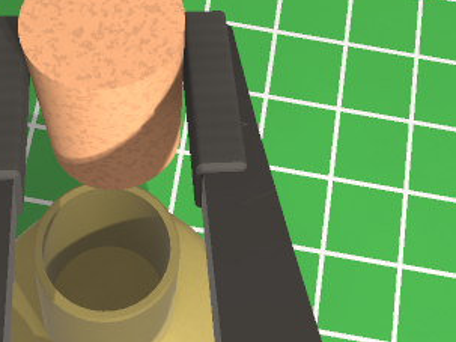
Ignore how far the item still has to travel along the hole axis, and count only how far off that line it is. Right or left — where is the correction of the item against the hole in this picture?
Left

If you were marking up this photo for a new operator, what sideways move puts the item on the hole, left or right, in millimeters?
Left, 1.6 mm

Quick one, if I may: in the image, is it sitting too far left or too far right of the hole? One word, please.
right

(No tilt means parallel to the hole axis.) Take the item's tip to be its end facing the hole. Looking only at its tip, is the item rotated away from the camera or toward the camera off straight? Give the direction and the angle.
Toward the camera, 5.8°

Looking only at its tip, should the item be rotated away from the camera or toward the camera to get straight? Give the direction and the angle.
Away from the camera, 5.8°

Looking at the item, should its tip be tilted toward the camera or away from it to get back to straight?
away

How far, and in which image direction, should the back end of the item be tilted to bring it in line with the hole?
3.4° to the right

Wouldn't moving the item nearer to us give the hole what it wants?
Yes
